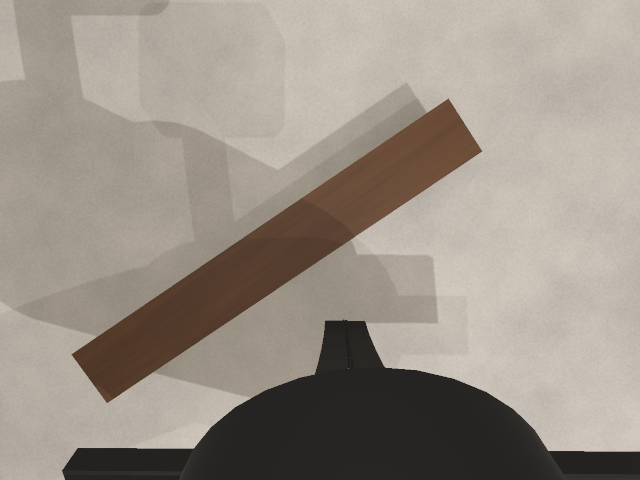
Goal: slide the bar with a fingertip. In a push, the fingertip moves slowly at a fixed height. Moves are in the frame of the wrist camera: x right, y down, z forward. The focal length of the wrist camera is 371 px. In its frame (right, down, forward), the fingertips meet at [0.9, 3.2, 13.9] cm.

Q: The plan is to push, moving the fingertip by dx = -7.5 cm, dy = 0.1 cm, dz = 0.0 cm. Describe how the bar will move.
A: It slides, and turns clockwise by about 10° (seen from above).
